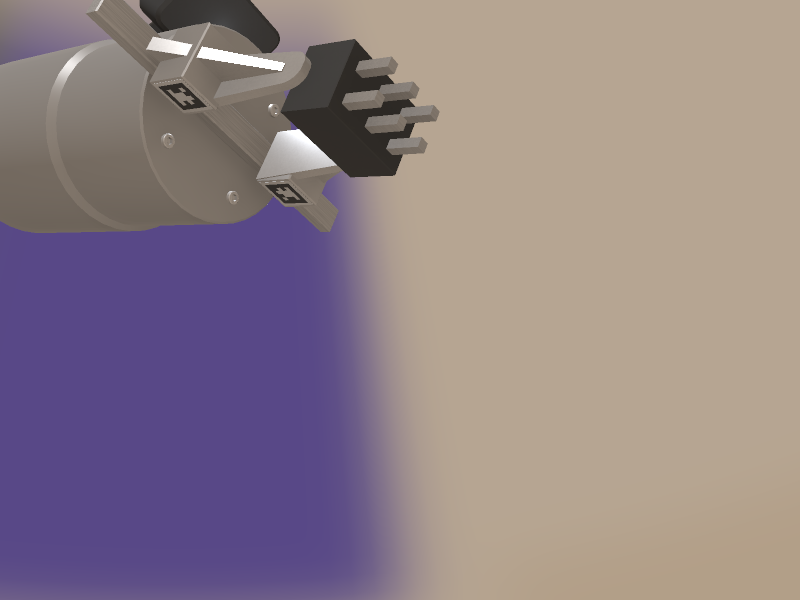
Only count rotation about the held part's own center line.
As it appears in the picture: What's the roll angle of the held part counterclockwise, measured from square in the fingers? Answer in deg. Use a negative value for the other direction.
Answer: +2.6
